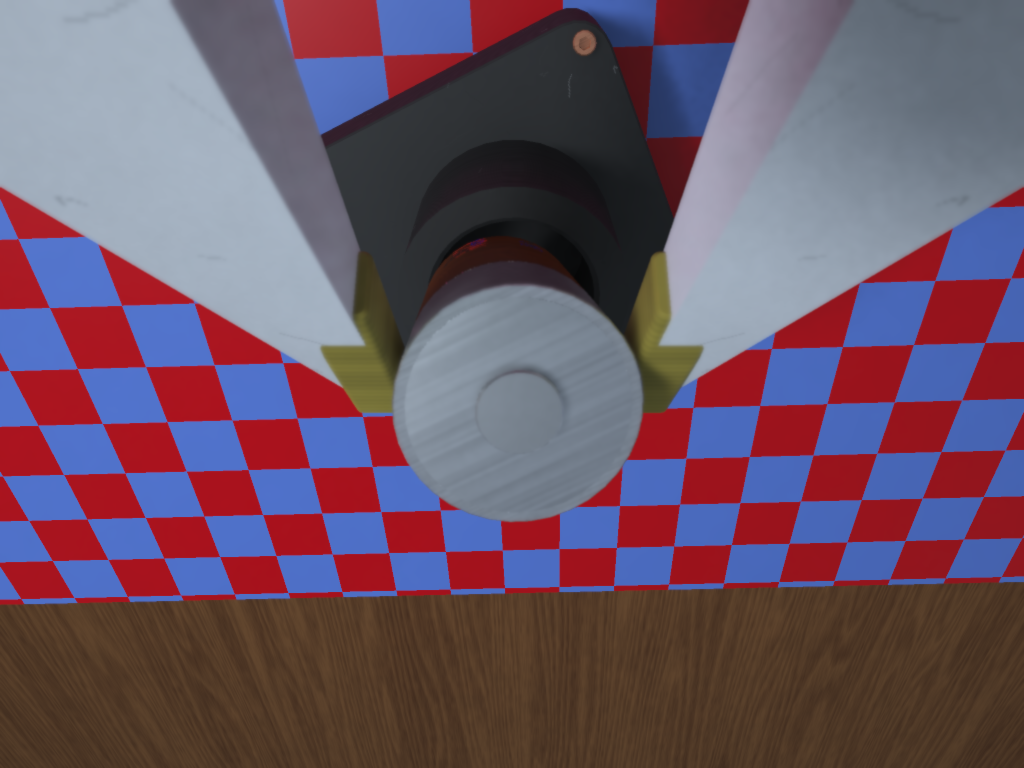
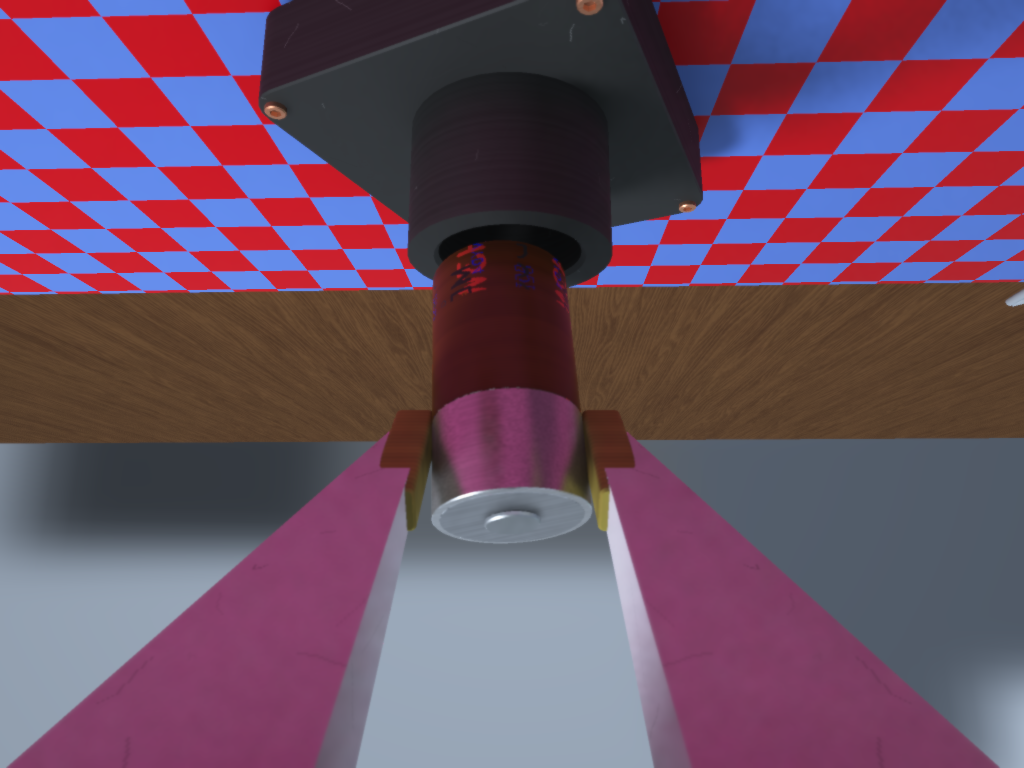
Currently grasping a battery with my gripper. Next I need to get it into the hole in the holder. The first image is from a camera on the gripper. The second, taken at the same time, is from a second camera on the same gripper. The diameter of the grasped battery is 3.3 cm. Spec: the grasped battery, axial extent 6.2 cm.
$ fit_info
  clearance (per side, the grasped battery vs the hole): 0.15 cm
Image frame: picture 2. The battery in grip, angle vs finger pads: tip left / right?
Left
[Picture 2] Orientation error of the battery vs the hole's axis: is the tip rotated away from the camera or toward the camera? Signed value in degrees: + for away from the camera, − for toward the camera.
17
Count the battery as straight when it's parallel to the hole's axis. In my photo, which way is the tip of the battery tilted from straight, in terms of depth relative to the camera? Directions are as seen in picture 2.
Away from the camera
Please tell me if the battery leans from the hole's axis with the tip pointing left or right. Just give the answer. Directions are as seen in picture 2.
Left
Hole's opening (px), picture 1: [513, 300]
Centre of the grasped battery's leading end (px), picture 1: [501, 314]
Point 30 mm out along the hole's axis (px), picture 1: [513, 374]
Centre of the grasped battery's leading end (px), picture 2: [499, 284]
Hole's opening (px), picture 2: [510, 258]
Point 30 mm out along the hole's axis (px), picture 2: [509, 374]
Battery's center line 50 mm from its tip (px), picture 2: [509, 469]
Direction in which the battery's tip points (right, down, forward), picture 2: [-0.05, -0.86, 0.50]
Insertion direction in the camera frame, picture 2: [0.00, -0.97, 0.23]
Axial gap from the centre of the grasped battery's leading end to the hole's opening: 7.0 mm
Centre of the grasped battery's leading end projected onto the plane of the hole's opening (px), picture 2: [499, 258]
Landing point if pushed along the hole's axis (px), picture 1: [501, 299]
